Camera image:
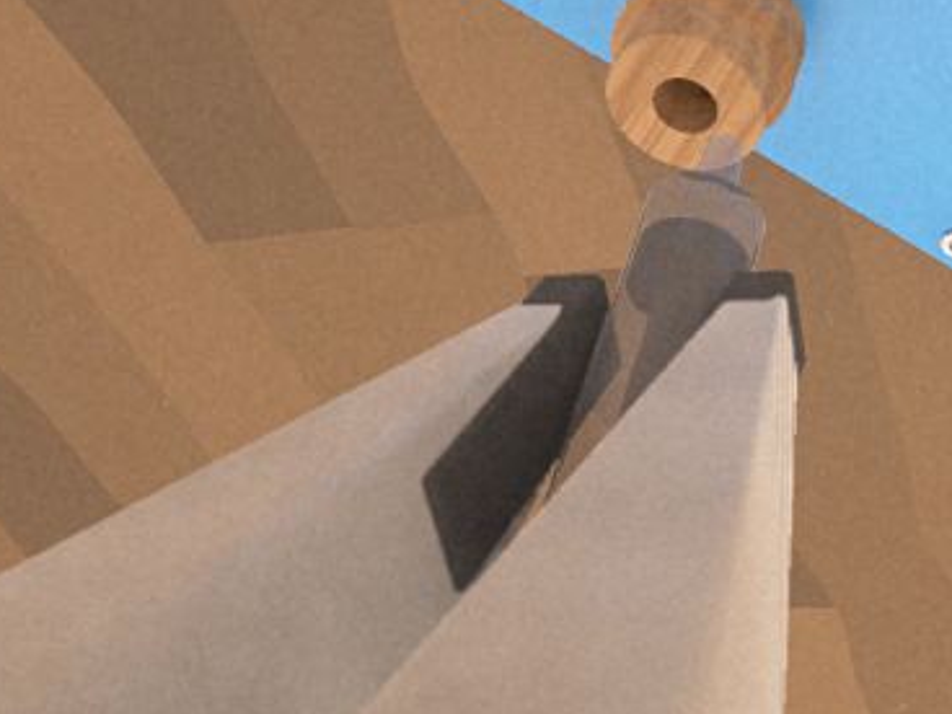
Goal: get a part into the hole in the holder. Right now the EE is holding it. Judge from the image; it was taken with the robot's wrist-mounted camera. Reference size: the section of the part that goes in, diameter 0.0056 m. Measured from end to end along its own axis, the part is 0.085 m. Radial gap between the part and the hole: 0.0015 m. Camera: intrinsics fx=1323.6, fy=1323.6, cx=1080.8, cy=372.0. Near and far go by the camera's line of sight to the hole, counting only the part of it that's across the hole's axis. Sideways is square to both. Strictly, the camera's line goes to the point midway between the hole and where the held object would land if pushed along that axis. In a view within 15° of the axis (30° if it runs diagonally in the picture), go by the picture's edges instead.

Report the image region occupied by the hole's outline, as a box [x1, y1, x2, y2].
[652, 77, 718, 133]
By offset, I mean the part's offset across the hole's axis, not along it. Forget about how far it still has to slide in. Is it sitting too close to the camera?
Yes
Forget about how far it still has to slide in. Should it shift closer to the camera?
No
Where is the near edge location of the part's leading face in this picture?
[730, 136]
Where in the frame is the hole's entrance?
[685, 106]
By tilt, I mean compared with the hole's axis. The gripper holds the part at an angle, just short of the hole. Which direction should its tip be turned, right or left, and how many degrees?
Right, 3 degrees
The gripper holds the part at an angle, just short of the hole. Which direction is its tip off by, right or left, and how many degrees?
Left, 3 degrees
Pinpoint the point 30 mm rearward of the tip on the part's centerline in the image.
[673, 328]
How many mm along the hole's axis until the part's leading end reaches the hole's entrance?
13.2 mm
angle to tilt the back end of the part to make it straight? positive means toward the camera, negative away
+7°
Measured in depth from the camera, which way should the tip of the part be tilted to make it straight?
Away from the camera
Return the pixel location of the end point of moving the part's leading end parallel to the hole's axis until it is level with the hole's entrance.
[746, 92]
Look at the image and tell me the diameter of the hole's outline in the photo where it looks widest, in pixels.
69 px
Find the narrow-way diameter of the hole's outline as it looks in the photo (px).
52 px
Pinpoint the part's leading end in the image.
[725, 148]
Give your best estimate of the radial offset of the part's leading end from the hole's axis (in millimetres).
8.9 mm
